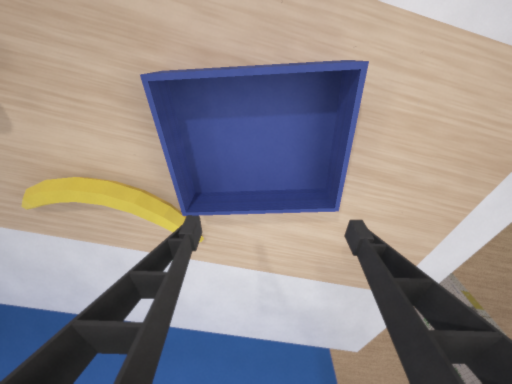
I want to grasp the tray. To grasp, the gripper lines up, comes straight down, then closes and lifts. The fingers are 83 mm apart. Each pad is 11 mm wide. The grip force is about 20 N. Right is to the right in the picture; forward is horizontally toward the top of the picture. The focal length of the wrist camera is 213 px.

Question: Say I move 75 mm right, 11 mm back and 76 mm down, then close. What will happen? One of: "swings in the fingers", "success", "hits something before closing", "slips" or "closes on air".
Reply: success

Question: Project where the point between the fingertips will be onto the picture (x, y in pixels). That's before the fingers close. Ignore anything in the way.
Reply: [353, 178]
